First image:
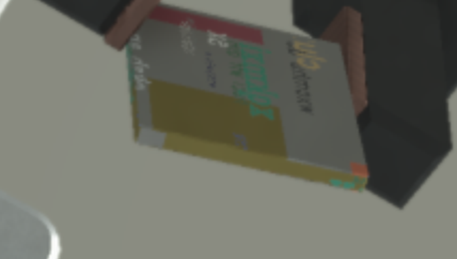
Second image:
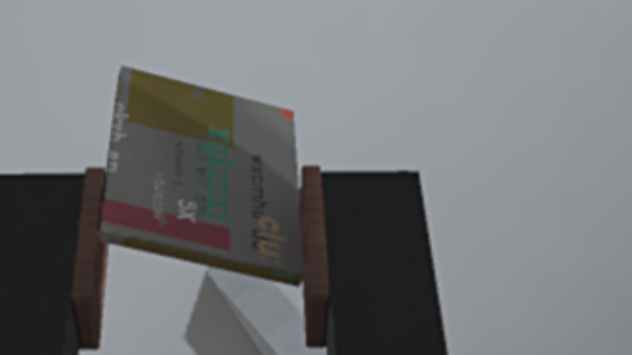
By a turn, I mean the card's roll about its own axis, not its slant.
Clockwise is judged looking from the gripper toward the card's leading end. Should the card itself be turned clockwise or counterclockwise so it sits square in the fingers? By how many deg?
19 degrees counterclockwise
